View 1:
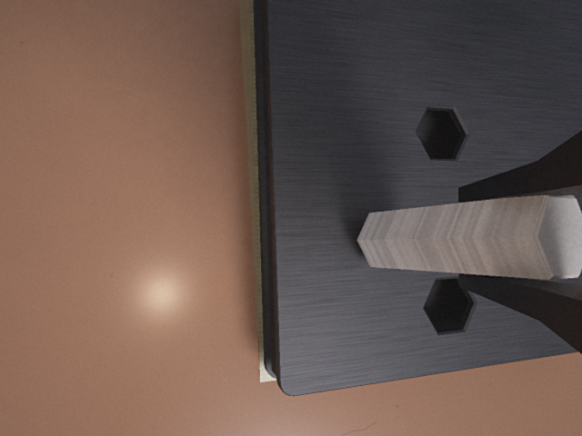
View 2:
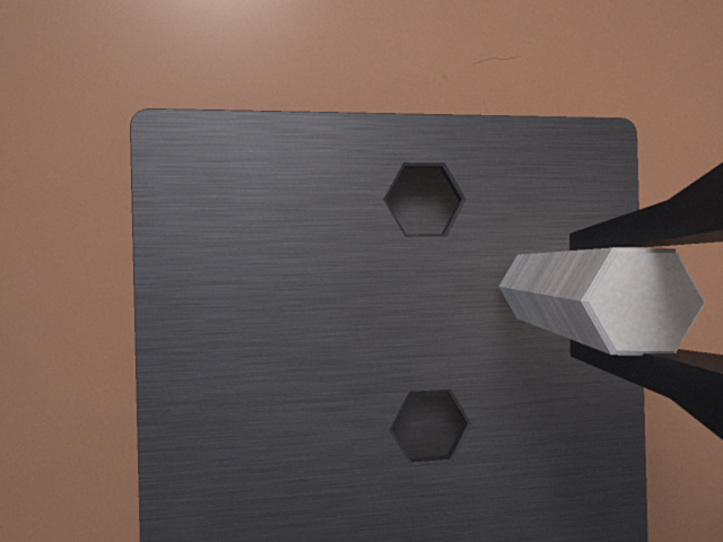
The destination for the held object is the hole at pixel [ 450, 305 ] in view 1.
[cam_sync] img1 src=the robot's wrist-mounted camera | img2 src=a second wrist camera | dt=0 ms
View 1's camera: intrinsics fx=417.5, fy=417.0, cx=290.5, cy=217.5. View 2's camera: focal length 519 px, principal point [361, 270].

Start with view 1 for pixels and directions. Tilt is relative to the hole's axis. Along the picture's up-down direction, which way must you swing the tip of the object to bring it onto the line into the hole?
Upward

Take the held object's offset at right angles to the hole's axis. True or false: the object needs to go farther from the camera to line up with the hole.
True

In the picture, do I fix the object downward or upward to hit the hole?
Fix it downward in the picture.

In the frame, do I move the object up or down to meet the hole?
down

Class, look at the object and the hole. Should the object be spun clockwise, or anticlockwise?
anticlockwise

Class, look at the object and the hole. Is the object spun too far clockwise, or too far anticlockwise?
clockwise

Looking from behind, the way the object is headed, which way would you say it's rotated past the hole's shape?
Clockwise.

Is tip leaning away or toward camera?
toward

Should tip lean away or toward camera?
away

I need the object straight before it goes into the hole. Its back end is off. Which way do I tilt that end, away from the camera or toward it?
Toward the camera.
